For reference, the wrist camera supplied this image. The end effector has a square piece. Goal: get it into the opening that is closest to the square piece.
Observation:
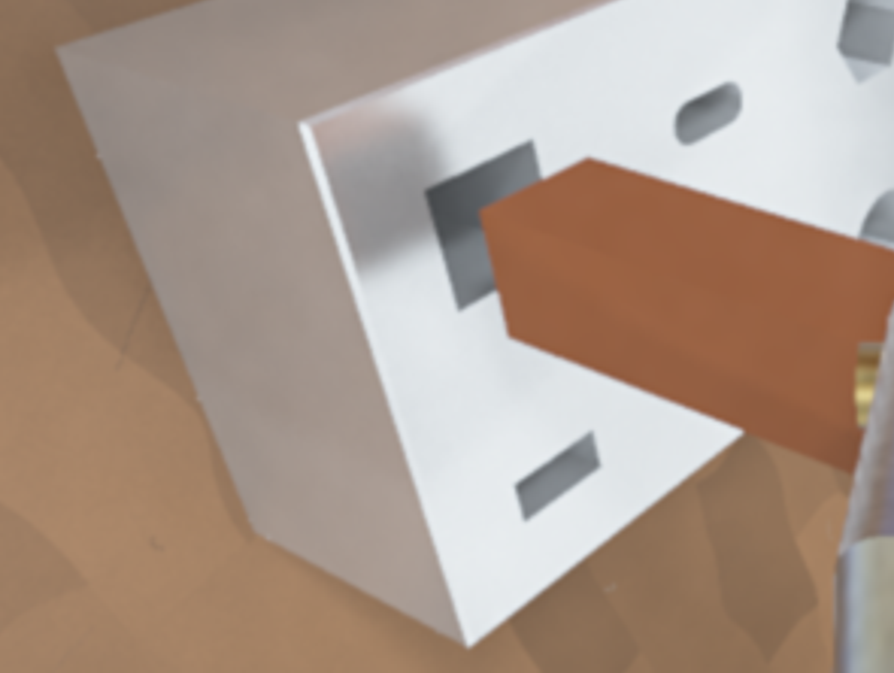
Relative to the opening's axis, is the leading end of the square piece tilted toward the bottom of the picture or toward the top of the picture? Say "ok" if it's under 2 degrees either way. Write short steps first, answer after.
Leading end at x=548, y=246
30 mm back along its center line: x=773, y=324
If it were straight, that would be at x=770, y=319
The difference has a component of 4.6 px toward the bottom of the picture
At about 10.54 px/mm, that's 4.6 / 10.54 = 0.4 mm
Its rear end leans asin(0.4 / 30) = 1° that way, so its leading end points toward the top of the picture
So: ok

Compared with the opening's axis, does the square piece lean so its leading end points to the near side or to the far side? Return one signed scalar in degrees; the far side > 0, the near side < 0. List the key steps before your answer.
Leading end at x=548, y=246
30 mm back along its center line: x=773, y=324
If it were straight, that would be at x=770, y=319
The difference has a component of 5.2 px to the far side
At about 6.32 px/mm, that's 5.2 / 6.32 = 0.8 mm
Its rear end leans asin(0.8 / 30) = 2° that way, so its leading end points to the near side
So: -2

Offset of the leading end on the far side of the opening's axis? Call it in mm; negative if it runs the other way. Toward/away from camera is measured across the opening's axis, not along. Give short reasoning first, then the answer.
Leading end at x=548, y=246, opening at x=495, y=224
Gap along the axis ≈ 12.4 mm
Pushed straight in, it lands at x=468, y=220
Its miss has a component of 27.1 px to the near side
Scale that way ≈ 7.24 px/mm
Offset = 27.1 / 7.24 = 3.7 mm
So: -3.7

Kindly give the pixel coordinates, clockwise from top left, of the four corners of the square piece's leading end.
x=479, y=210, x=588, y=156, x=609, y=277, x=507, y=337
